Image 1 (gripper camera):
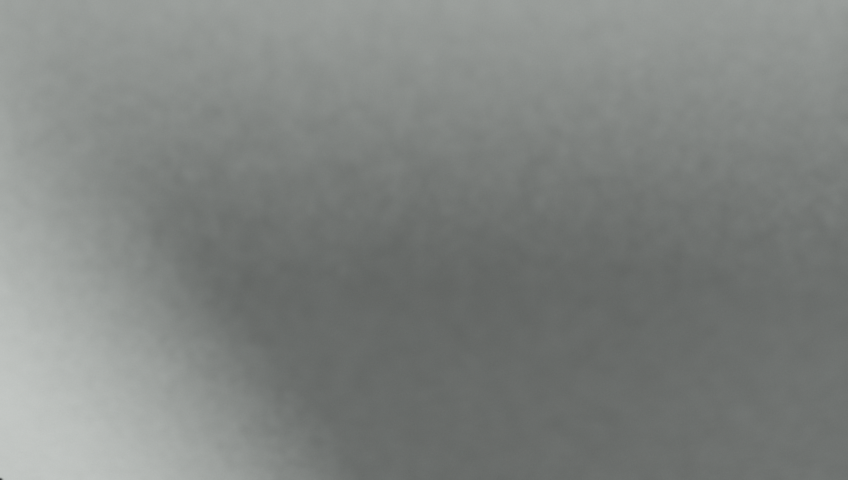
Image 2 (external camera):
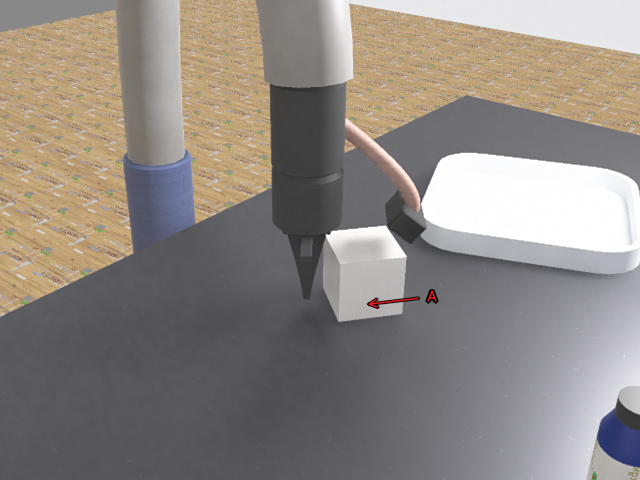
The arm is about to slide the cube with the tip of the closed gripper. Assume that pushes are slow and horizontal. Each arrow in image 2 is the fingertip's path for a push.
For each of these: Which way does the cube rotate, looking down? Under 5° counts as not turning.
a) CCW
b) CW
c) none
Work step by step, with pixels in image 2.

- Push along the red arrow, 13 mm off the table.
Center of mass: [362, 272]
Path: [418, 298] to [369, 304]
Looking along the push, its line passes 28 mm left of the center of mass.
Pushing on the left turns it clockwise.
Answer: b
